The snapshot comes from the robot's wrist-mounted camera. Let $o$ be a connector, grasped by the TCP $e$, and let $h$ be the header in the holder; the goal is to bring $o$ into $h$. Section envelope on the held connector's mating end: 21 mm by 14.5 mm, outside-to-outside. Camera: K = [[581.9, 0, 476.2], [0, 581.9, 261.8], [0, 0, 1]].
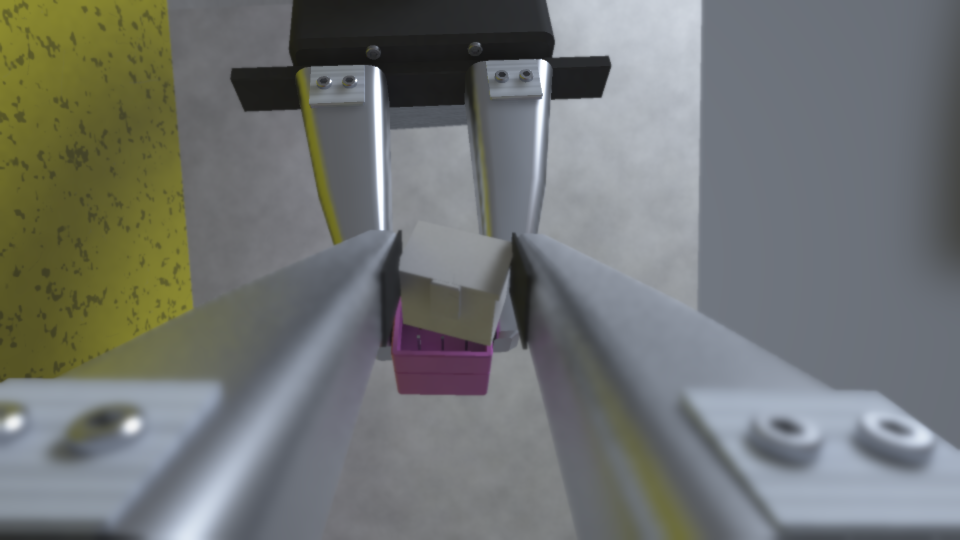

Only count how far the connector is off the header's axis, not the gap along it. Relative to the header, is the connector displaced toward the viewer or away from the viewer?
Toward the viewer
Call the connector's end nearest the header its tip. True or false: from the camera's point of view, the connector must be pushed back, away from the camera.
True
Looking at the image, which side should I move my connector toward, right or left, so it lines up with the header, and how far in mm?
Left, 3 mm
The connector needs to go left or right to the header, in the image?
Left
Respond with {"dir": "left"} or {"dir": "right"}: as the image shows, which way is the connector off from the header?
{"dir": "right"}
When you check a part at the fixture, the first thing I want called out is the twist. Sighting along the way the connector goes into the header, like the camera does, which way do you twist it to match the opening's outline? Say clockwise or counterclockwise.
counterclockwise
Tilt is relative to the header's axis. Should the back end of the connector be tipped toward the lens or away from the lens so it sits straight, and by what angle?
Toward the lens, 5.1°
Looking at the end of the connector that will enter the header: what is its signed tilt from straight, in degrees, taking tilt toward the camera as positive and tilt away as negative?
5.1°
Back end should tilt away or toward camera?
toward
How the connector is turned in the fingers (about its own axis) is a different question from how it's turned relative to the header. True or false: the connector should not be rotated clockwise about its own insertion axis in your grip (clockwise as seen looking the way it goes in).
True
